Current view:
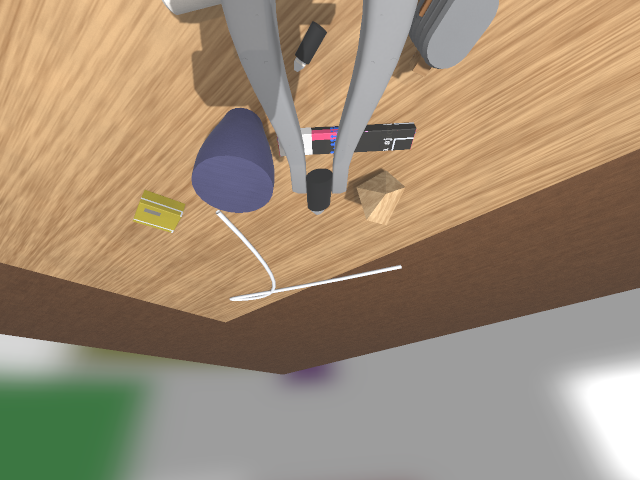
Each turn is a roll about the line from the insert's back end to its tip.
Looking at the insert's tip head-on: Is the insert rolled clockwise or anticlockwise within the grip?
Clockwise
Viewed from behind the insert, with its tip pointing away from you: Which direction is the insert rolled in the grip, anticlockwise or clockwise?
Anticlockwise
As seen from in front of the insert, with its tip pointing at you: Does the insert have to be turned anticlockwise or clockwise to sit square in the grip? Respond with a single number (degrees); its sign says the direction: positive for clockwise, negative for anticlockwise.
-16.1
